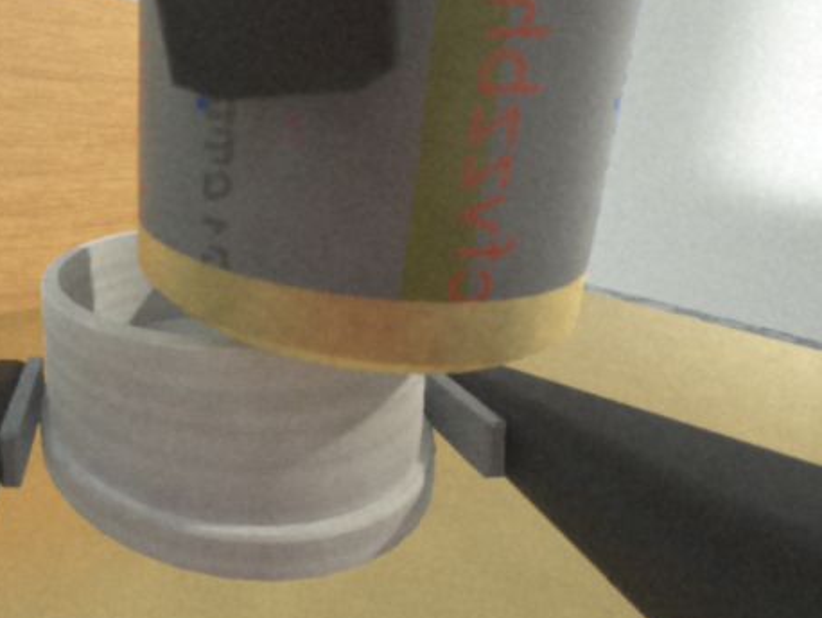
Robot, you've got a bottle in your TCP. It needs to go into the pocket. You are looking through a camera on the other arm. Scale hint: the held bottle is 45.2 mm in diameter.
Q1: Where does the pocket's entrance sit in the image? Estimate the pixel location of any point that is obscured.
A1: (219, 265)

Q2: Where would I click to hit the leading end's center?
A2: (324, 274)

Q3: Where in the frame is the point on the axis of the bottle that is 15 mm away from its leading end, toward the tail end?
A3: (335, 152)

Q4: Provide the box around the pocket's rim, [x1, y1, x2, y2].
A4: [57, 226, 404, 338]

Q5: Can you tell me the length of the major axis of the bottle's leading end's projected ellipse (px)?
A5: 395

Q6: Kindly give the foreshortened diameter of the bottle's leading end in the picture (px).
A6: 138

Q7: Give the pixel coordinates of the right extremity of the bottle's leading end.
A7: (526, 294)

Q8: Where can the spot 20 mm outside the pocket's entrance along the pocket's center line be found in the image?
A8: (217, 125)

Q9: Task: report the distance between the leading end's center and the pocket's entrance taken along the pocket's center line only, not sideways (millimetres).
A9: 2.0

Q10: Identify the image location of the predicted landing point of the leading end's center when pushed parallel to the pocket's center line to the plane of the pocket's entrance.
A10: (324, 290)

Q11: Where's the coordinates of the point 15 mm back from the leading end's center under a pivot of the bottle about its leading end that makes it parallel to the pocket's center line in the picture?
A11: (326, 151)

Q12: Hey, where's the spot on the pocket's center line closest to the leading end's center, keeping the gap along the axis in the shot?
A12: (219, 251)

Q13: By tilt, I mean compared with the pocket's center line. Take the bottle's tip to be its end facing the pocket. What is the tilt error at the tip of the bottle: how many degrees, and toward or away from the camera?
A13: 3.4° away from the camera

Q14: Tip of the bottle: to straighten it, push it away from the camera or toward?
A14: Toward

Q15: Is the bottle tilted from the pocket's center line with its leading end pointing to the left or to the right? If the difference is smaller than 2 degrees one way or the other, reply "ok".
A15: left

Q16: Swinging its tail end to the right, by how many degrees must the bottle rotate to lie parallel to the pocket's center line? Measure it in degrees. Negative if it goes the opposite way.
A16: -3.2

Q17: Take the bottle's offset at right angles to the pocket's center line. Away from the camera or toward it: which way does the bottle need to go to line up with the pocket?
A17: away

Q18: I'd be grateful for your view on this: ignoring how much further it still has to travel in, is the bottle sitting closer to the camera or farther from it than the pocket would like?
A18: closer
